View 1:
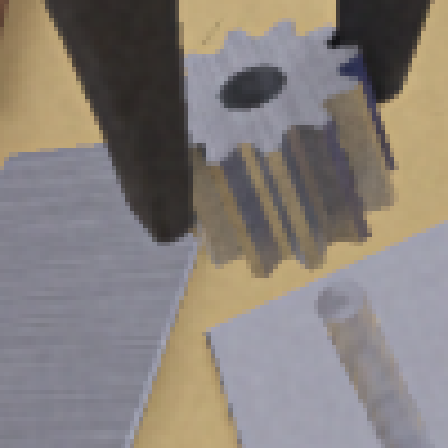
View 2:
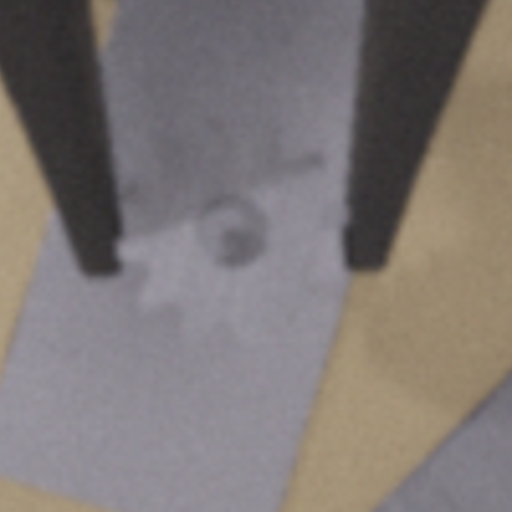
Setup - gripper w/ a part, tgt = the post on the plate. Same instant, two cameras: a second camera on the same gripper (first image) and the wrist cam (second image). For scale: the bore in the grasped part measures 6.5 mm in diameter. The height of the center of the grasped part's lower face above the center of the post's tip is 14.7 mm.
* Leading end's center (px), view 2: [232, 233]
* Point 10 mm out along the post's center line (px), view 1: [309, 234]
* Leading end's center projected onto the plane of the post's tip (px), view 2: [224, 235]
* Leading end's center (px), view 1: [294, 200]
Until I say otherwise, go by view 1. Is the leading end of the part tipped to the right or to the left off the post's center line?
Left
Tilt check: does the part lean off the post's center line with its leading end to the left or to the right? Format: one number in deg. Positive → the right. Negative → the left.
-3
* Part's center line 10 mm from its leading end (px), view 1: [264, 121]
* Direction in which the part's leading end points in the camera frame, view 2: [0.02, 0.03, 1.00]
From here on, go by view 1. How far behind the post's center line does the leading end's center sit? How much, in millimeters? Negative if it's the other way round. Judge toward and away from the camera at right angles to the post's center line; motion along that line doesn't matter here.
+0.1
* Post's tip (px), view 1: [340, 300]
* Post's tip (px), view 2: [225, 234]
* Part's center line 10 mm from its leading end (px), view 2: [232, 232]
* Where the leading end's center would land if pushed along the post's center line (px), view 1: [340, 299]
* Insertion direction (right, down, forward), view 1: [0.35, 0.74, 0.58]
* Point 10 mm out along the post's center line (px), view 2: [230, 233]
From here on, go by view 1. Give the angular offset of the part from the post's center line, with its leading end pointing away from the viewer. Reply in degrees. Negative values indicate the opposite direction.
-1
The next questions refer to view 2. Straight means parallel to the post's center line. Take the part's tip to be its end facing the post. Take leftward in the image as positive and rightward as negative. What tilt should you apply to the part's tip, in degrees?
4°
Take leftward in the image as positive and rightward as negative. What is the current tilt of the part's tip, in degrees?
-4°
